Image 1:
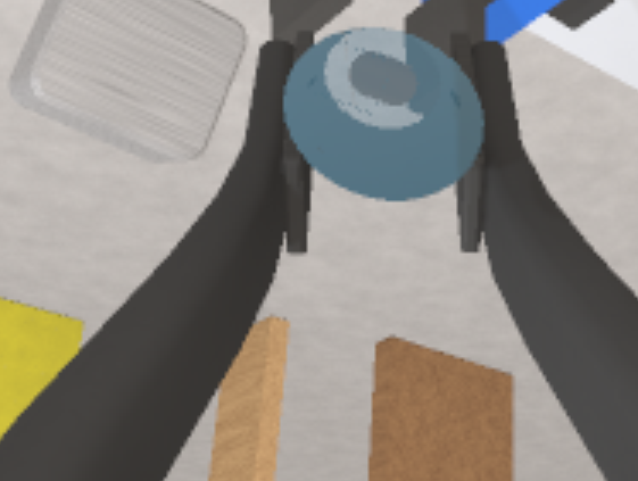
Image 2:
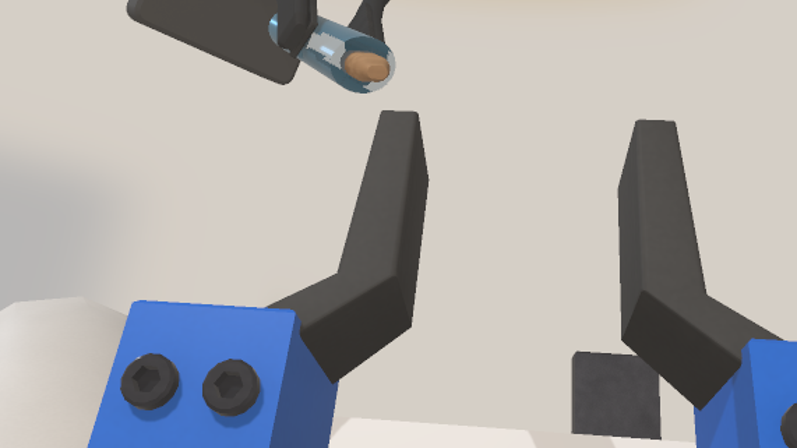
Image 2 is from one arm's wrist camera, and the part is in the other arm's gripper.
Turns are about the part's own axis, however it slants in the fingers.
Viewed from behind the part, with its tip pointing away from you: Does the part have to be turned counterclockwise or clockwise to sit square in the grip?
Counterclockwise
